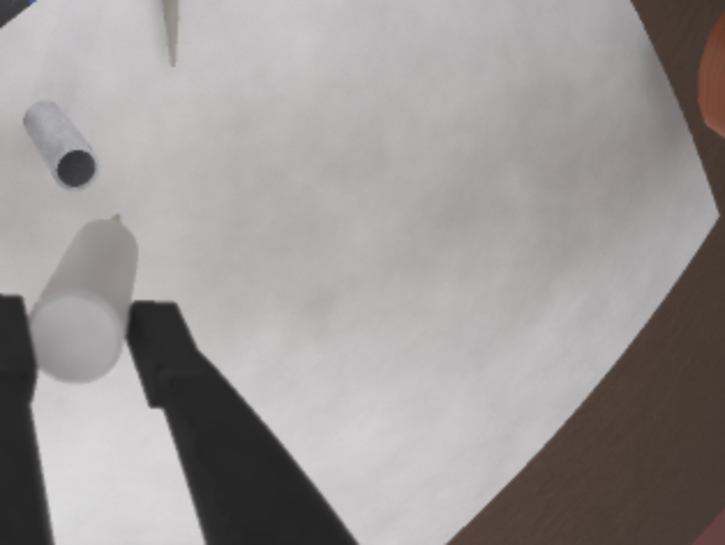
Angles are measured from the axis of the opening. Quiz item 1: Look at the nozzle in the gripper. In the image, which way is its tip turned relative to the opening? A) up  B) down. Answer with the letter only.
B

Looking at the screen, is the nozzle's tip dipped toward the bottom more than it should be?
Yes

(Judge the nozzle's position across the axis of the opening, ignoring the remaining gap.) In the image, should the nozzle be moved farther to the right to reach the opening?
No

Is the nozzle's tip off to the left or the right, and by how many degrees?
The right, 23°

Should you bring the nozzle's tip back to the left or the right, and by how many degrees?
The left, 23°

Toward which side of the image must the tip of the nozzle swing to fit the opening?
Left
